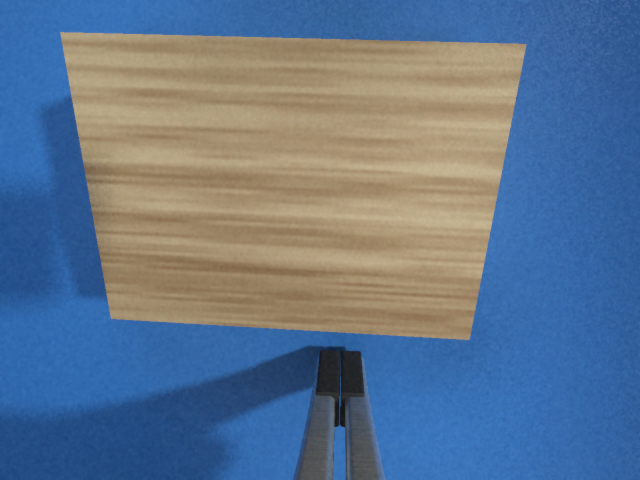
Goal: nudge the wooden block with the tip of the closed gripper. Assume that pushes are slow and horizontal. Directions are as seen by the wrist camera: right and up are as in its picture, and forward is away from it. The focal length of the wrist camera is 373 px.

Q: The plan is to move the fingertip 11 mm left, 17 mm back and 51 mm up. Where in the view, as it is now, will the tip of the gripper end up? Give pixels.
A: (310, 227)

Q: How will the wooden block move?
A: It slides along with almost no turn.
